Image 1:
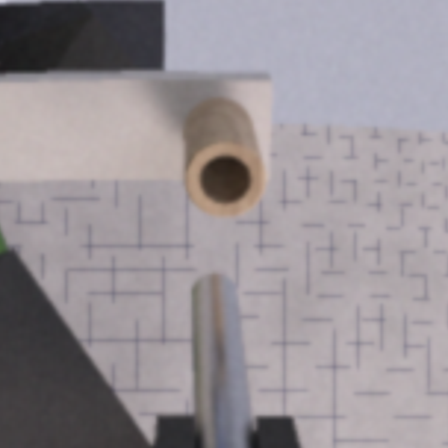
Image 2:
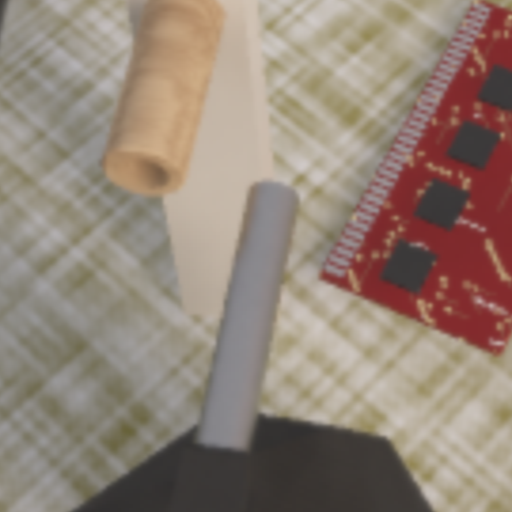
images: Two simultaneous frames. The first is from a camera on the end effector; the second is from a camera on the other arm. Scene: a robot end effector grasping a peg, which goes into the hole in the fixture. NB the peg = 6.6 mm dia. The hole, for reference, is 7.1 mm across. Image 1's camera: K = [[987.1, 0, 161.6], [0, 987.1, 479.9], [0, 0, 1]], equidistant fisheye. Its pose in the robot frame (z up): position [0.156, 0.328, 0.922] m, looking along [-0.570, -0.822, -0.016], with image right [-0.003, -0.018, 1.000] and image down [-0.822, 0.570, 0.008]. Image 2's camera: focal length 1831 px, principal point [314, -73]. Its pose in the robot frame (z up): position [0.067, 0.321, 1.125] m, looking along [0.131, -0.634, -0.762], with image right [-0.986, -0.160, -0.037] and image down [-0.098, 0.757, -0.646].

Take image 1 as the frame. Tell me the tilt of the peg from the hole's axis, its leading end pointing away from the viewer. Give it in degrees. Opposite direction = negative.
0

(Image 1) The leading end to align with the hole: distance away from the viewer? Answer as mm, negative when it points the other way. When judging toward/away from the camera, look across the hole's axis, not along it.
-16.8

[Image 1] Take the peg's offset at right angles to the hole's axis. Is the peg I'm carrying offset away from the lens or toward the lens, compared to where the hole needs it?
It's offset away from the lens.
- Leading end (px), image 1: [214, 294]
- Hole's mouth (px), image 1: [225, 179]
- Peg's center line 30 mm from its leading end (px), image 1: [221, 401]
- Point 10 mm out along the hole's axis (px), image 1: [228, 203]
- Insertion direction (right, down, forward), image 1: [0.02, -0.57, 0.82]
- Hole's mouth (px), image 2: [142, 173]
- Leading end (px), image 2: [274, 195]
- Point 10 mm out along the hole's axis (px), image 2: [125, 241]
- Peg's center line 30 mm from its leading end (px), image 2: [229, 413]
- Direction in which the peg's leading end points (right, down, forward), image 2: [0.16, -0.76, 0.63]
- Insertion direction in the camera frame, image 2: [0.16, -0.76, 0.63]
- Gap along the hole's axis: 0.2 mm
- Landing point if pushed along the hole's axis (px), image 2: [274, 194]
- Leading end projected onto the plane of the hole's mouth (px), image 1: [214, 294]
